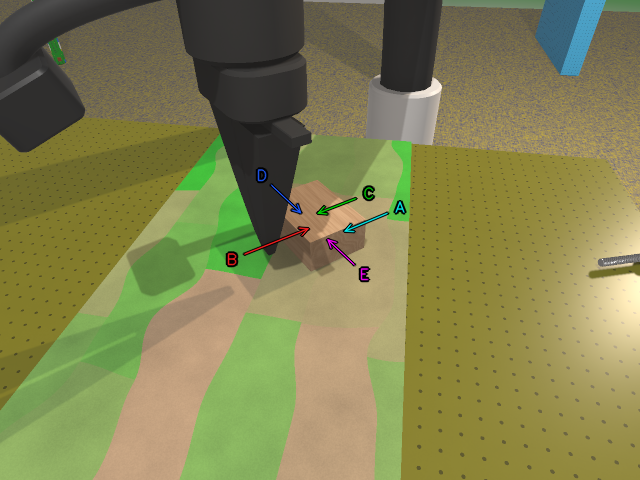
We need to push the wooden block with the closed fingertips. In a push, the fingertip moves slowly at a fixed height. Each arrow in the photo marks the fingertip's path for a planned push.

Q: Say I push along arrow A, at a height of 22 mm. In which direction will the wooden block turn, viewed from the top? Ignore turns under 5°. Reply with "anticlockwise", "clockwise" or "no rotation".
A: clockwise
